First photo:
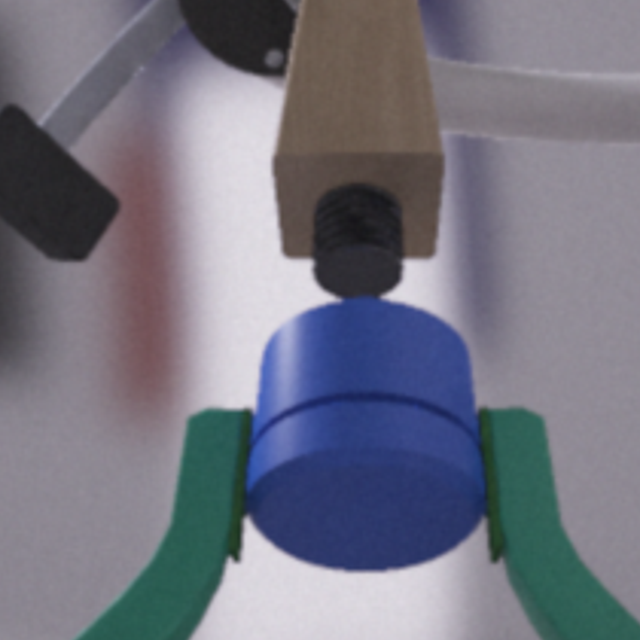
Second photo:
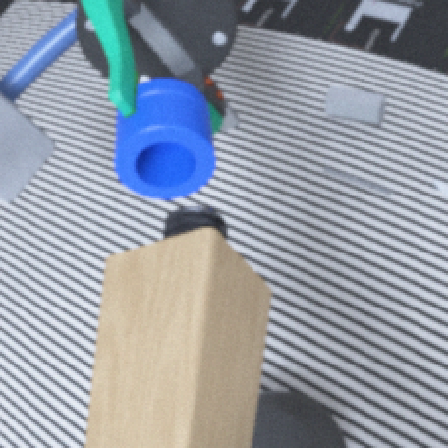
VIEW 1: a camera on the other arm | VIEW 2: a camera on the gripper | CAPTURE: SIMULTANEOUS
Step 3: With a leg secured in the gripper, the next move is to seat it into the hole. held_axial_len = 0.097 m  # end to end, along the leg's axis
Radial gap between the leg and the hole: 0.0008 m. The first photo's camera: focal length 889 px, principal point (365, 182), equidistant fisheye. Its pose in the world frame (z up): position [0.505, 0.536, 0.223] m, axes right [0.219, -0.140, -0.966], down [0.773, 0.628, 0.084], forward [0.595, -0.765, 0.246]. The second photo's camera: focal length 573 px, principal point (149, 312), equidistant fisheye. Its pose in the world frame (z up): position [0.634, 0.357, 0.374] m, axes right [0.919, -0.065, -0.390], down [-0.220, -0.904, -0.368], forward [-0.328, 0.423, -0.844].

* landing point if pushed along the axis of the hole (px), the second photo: (190, 148)

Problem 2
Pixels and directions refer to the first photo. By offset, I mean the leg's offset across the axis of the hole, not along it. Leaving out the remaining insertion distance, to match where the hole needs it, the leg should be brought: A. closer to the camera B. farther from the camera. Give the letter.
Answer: A

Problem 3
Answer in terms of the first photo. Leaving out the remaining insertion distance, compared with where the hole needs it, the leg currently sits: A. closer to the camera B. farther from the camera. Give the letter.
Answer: B

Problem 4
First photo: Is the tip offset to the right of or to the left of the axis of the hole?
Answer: left

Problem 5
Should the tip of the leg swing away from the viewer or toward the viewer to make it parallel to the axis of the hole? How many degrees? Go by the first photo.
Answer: toward, 10.3°

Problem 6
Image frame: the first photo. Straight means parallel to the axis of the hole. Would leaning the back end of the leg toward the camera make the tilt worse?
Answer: Yes
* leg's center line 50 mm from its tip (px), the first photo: (359, 78)
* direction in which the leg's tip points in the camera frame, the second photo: [0.14, -0.89, 0.44]
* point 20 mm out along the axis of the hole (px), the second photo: (167, 217)
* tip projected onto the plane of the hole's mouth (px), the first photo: (356, 410)
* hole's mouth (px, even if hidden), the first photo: (365, 369)
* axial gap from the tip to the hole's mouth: 28 mm
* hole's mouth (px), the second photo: (165, 165)
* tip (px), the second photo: (196, 224)
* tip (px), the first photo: (358, 277)
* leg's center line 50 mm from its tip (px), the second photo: (171, 425)

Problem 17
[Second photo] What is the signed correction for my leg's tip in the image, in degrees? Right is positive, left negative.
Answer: -8.8°

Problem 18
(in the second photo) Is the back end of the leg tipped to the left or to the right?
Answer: left
